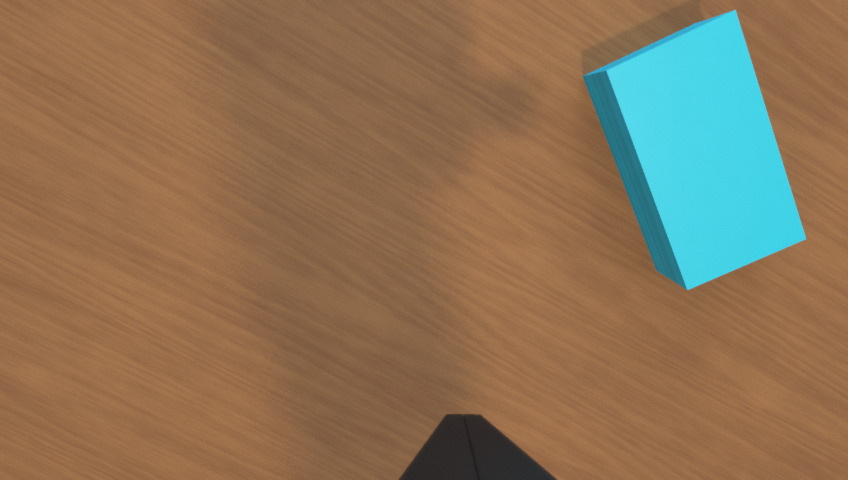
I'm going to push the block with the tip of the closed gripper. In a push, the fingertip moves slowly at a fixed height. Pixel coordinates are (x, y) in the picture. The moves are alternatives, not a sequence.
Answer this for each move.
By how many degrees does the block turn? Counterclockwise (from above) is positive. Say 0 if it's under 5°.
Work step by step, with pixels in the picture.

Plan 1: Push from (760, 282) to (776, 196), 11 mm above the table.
Center of mass: (691, 155)
Looking along the push, its line passes 35 mm right of the center of mass.
Pushing on the right turns it counterclockwise.
Answer: 18

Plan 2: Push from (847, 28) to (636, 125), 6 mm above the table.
Center of mass: (691, 155)
Looking along the push, its line passes 17 mm right of the center of mass.
Pushing on the right turns it counterclockwise.
Answer: 47

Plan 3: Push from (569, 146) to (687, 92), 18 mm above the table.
Center of mass: (691, 155)
Looking along the push, its line passes 22 mm left of the center of mass.
Pushing on the left turns it clockwise.
Answer: -32

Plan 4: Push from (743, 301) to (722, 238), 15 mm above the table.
Center of mass: (691, 155)
The line of the push goes through the center of mass.
That leaves almost no lever to turn it.
Answer: 0

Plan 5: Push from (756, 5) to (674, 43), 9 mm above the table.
Center of mass: (691, 155)
Looking along the push, its line passes 39 mm right of the center of mass.
Pushing on the right turns it counterclockwise.
Answer: 21

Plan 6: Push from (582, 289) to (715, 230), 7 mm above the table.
Center of mass: (691, 155)
Looking along the push, its line passes 33 mm right of the center of mass.
Pushing on the right turns it counterclockwise.
Answer: 33
